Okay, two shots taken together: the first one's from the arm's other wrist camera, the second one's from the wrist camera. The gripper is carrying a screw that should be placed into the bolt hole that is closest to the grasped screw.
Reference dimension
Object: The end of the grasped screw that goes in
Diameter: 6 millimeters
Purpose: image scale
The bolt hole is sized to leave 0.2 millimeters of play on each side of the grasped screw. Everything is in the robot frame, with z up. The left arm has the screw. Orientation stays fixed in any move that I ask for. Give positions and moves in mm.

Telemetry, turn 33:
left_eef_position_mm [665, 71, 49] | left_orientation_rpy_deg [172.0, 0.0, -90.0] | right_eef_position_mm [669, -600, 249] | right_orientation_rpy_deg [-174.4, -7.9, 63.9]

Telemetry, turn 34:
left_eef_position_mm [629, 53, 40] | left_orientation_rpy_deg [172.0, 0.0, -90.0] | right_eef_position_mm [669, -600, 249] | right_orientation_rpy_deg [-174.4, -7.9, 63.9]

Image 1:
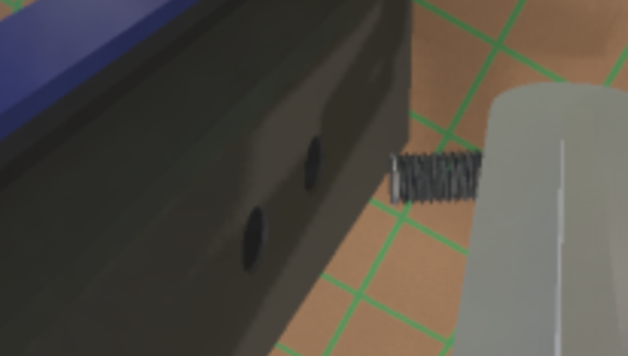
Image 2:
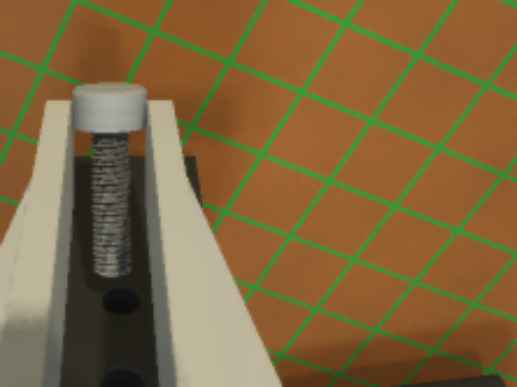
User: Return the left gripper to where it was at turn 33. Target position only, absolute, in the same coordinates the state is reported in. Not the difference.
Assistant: [665, 71, 49]

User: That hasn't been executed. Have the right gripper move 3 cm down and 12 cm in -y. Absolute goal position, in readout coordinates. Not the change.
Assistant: [669, -720, 219]
